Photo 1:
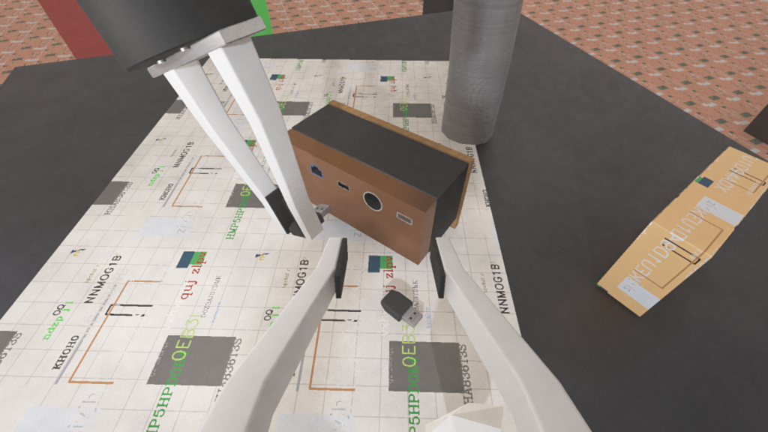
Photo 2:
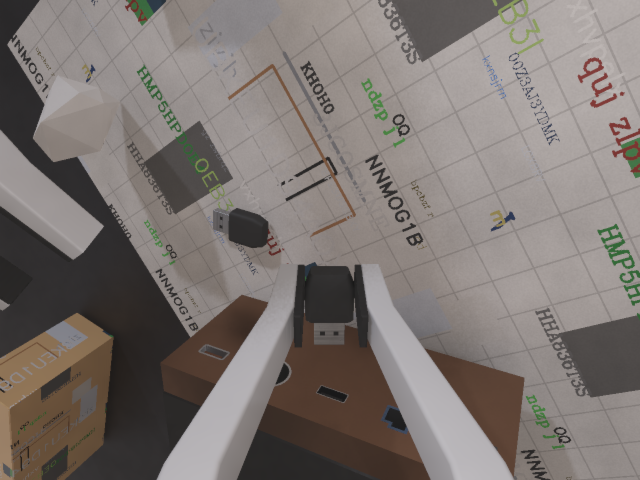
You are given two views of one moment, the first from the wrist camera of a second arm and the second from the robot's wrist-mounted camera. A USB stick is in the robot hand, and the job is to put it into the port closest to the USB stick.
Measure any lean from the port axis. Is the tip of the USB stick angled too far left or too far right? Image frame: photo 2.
Too far right
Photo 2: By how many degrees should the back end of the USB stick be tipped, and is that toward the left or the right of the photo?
2.0°, toward the right.
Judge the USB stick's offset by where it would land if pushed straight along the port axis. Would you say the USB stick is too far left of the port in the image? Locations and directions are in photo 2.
Yes
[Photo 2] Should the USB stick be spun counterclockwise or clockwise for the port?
Clockwise
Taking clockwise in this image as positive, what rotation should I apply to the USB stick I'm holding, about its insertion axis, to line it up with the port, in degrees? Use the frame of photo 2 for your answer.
+24.7°
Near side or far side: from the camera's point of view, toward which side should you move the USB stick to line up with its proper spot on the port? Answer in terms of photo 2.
Near side
